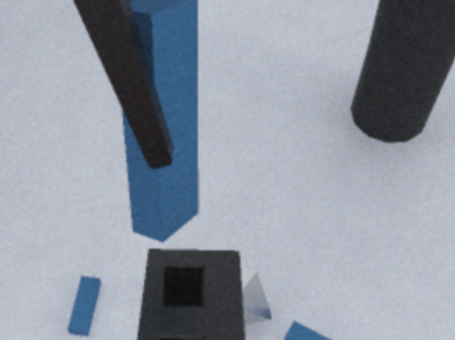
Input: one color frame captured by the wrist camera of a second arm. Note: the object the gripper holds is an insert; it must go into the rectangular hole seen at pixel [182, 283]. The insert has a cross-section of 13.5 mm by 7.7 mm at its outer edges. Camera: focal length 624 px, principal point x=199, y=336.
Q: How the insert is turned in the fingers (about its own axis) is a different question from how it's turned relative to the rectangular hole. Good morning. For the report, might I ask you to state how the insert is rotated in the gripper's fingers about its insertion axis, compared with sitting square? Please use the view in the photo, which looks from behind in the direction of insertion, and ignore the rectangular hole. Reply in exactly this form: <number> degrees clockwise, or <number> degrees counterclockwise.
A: 32 degrees clockwise

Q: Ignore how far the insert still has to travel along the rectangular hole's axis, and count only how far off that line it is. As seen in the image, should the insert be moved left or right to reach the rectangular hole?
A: Right

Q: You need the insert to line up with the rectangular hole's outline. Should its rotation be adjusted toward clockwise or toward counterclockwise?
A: It should be adjusted toward counterclockwise.

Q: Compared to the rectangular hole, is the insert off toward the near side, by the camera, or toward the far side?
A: Toward the far side, 9 mm.

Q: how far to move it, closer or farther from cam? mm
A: closer, 9 mm

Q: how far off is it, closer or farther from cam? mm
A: farther, 9 mm
